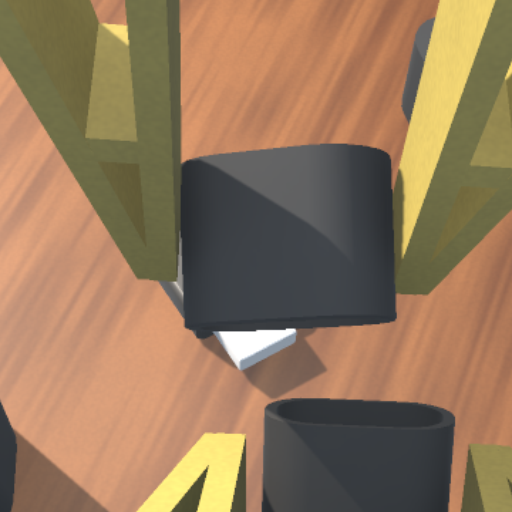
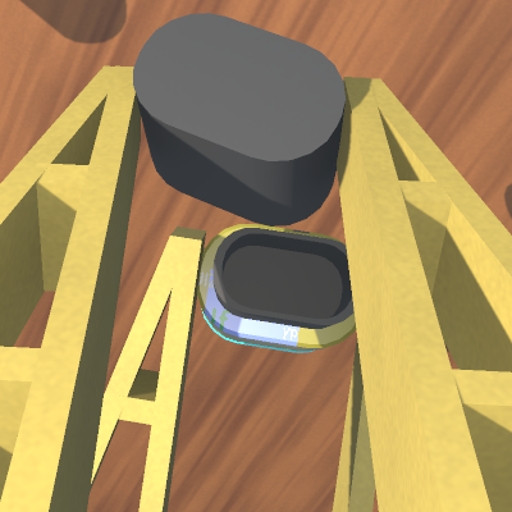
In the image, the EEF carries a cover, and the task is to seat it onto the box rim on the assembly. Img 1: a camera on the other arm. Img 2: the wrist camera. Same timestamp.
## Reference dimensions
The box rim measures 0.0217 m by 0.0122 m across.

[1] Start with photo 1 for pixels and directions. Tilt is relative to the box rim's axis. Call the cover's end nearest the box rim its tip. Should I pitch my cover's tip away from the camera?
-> Yes.
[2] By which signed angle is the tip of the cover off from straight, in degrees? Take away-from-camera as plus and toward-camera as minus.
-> -14°
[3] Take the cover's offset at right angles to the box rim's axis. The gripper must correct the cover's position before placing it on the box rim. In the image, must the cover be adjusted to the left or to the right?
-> To the right
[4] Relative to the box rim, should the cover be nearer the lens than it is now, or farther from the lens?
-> Nearer
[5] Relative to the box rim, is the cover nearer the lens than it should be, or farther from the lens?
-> Farther
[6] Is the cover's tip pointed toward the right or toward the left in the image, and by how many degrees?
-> Toward the right, 4°
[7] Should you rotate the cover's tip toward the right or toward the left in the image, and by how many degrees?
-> Toward the left, 4°
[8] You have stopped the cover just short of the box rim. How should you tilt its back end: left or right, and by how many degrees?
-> Right, 4°
